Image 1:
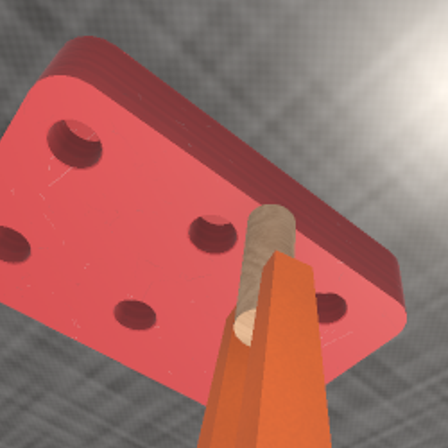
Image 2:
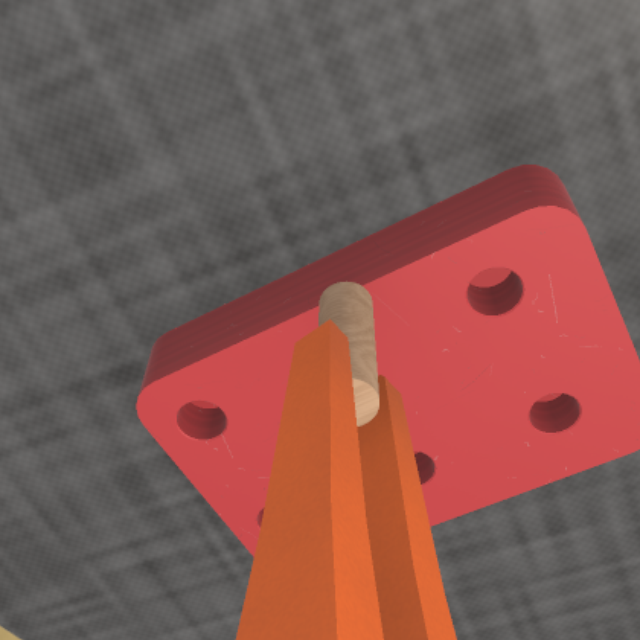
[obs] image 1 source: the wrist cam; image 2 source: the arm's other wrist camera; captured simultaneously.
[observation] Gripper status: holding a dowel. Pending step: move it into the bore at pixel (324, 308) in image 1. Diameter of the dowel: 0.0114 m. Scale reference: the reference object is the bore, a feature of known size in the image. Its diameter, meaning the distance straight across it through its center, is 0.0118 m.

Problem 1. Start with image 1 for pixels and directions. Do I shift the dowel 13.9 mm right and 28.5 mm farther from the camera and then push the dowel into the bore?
Yes. It's already straight, so go ahead.
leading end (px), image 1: (271,224)
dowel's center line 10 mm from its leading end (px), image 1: (269,250)
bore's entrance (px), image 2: (495,292)
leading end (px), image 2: (345,304)
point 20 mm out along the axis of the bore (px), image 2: (510,345)
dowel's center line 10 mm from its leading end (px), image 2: (346,330)
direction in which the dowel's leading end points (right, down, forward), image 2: [0.01, -0.59, 0.81]
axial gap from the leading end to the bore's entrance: 1.3 mm
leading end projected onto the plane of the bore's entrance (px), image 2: (345,301)
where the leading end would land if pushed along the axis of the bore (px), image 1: (271,221)
